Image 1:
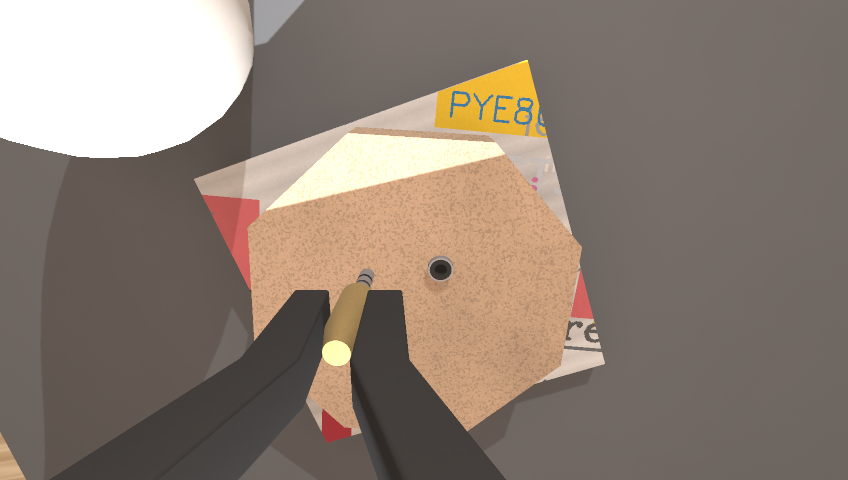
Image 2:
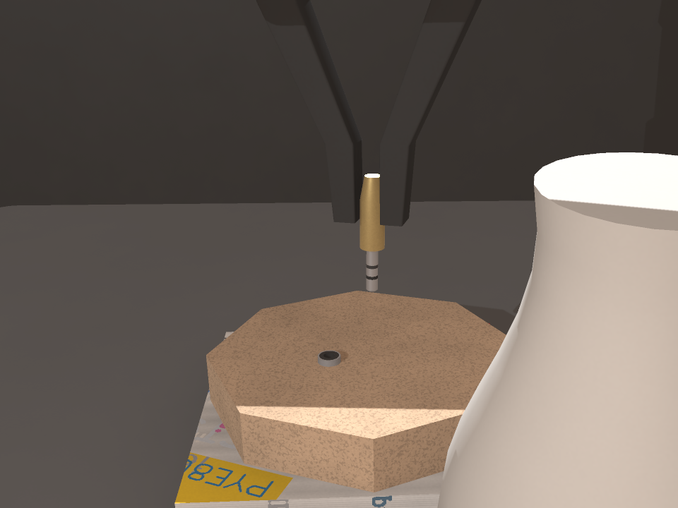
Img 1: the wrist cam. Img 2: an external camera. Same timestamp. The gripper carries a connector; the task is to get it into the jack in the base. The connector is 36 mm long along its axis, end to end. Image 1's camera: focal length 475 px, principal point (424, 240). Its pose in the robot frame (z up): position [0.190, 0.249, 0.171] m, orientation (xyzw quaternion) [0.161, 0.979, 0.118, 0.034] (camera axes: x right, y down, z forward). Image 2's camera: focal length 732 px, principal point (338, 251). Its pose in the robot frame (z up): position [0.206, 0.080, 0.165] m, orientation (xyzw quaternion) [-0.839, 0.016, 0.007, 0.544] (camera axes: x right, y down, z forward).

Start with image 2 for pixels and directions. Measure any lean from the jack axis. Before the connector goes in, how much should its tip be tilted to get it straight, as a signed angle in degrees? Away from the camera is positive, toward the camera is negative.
-2°
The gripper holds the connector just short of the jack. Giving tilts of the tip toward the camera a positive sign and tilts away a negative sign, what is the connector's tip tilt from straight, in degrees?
-2°
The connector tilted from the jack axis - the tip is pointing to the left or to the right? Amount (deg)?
1° left
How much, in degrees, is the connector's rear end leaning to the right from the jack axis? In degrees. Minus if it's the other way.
1
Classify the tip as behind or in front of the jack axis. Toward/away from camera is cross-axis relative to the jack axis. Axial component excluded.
In front
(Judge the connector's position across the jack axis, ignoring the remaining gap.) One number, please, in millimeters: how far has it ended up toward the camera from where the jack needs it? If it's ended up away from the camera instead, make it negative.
+16.3 mm
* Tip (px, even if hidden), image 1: (367, 274)
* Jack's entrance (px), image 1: (440, 269)
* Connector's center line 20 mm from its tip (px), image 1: (352, 311)
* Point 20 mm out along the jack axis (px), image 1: (443, 298)
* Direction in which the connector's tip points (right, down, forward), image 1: [0.03, -0.30, 0.95]
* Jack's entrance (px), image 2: (329, 355)
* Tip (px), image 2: (372, 290)
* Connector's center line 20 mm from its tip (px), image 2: (372, 227)
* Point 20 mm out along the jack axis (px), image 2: (327, 300)
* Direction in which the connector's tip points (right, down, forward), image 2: [0.01, 0.93, 0.36]
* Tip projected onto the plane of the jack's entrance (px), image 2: (373, 378)
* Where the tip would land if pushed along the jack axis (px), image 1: (378, 235)
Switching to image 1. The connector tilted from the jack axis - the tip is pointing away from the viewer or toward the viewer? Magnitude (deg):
1° away
